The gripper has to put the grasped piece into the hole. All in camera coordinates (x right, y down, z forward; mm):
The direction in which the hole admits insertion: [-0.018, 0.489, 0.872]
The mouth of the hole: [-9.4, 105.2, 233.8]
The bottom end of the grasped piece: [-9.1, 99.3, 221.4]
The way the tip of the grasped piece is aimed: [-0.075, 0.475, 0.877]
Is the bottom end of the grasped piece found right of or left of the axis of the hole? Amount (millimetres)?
0.0 mm
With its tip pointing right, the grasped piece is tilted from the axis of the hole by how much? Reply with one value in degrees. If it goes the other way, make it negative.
-3
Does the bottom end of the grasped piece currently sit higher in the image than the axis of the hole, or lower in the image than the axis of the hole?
Lower
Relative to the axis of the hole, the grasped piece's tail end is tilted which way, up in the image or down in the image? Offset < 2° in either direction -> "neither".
neither
